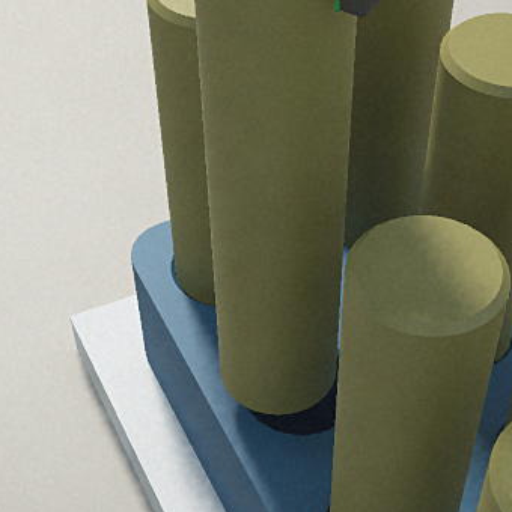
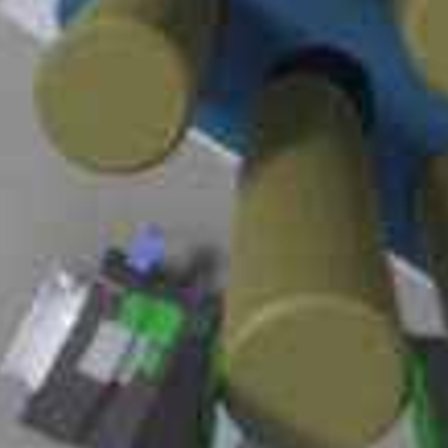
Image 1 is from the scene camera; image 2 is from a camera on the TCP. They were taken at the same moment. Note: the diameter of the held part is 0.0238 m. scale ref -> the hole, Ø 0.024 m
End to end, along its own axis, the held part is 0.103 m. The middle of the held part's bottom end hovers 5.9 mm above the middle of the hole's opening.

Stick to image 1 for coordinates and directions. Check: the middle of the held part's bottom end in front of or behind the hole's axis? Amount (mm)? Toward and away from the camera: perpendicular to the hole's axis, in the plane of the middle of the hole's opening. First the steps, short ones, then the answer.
Image 1: tip at [278, 371], hole at [301, 385]
Image 2: tip at [301, 127], hole at [319, 103]
Let g be the gap along the axis, d the offset away from image 1's camera, and s the offset to the right in image 1
s ≈ -4.9 mm
In image 1 it looks 2.7 mm out along the axis: 0.61 g + 0.79 d + 0.01 s = 2.7
In image 2 it looks 4.4 mm out along the axis: 0.28 g - 0.88 d - 0.38 s = 4.4
Solving: g = 5.8 mm, d = -1.0 mm
=> in front, 1.0 mm

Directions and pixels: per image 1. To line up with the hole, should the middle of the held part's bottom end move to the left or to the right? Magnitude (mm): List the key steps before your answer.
Tip at [278, 371], hole at [301, 385]
Gap along the axis ≈ 5.9 mm
Pushed straight in, it lands at [278, 389]
Its miss has a component of 23.2 px to the left
Scale that way ≈ 4.76 px/mm
Offset = 23.2 / 4.76 = 4.9 mm
=> right, 4.9 mm
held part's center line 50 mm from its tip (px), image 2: [306, 219]
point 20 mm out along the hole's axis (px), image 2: [322, 133]
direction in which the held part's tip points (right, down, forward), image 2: [-0.01, -0.27, 0.96]
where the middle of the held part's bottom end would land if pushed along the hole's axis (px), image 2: [301, 119]

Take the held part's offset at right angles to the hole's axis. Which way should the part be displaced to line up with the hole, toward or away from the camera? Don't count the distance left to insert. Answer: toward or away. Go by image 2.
toward

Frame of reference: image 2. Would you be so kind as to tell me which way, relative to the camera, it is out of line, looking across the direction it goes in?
Away from the camera
